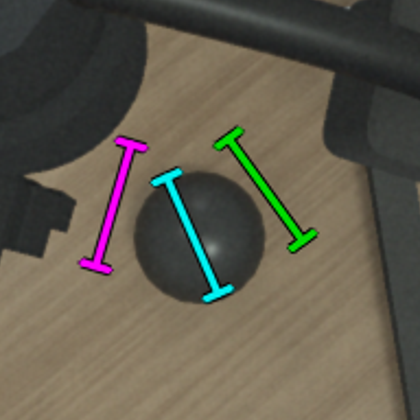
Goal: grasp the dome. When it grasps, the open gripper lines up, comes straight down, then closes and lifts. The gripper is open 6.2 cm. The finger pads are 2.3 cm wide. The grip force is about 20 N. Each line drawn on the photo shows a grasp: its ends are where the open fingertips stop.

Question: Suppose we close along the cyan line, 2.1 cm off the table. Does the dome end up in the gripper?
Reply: No.
